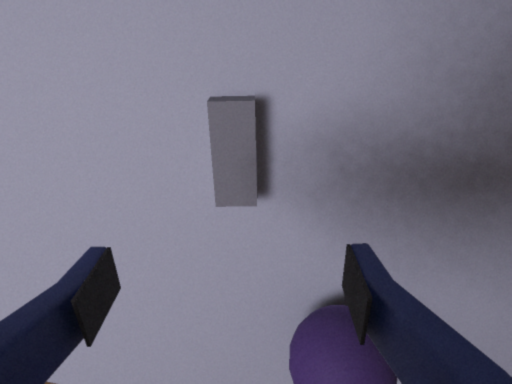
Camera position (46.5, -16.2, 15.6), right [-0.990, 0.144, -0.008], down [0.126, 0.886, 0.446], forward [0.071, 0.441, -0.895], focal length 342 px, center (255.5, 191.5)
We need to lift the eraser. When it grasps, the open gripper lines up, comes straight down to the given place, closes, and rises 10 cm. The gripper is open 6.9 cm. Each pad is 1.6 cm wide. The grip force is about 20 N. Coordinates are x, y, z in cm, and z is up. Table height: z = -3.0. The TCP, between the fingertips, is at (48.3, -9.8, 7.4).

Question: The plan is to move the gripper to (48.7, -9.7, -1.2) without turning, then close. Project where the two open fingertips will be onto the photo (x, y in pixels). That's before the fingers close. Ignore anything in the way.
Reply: (169, 165) and (300, 163)

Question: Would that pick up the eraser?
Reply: No
